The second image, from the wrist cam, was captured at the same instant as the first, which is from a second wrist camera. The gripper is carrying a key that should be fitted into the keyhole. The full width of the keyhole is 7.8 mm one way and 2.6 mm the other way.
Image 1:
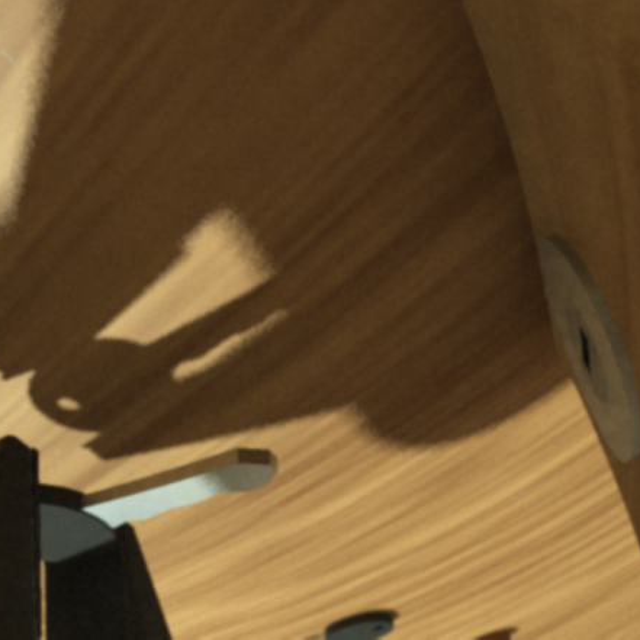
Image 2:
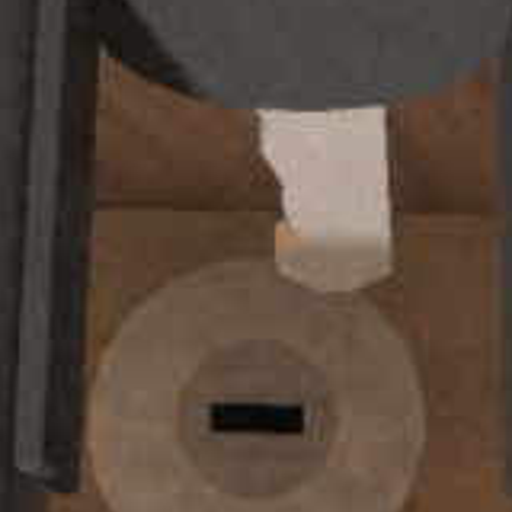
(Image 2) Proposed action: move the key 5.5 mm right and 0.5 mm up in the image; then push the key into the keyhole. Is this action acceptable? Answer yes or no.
No. That move goes the wrong way. Tilt the key's tail end 4° right and 4° down in the image, pivoting on its tip. Move the key 5.5 mm left and 0.5 mm up in the image. Then guide it straight in.
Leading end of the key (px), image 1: [273, 461]
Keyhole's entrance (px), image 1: [585, 350]
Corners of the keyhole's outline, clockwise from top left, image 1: [579, 323], [588, 339], [591, 376], [583, 360]
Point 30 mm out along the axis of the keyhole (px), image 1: [364, 449]
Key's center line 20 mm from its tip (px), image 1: [138, 502]
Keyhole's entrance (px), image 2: [256, 419]
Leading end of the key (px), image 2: [333, 274]
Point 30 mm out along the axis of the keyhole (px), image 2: [250, 313]
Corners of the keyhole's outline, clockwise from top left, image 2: [210, 403], [303, 404], [303, 435], [209, 433]
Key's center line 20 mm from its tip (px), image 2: [317, 138]
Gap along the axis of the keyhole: 40.2 mm
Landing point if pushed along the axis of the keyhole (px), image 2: [322, 425]
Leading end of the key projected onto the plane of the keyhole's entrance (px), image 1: [584, 326]
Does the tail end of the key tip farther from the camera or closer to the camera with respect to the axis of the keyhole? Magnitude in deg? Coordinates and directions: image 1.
5° farther
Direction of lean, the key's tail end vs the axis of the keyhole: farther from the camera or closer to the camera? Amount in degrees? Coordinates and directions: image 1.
5° farther
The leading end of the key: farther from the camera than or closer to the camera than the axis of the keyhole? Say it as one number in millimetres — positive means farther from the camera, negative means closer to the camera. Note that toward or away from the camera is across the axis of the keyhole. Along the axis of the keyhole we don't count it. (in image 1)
-4.9
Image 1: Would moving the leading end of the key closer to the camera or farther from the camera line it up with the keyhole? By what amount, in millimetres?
4.9 mm farther
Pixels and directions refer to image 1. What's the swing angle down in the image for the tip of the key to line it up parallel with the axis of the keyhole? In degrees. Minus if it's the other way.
-1
